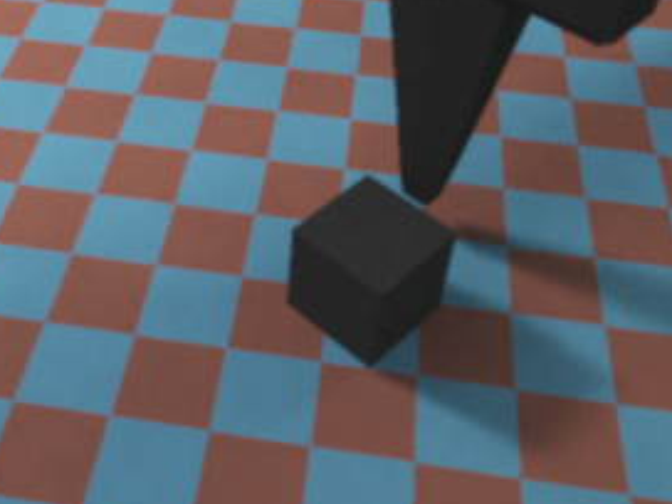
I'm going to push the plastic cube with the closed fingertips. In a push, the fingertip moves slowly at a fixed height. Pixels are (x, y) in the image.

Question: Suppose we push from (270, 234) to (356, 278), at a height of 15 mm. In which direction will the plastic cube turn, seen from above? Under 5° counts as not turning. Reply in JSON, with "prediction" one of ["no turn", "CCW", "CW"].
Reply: {"prediction": "no turn"}

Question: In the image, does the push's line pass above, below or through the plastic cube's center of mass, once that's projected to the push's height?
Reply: Through it
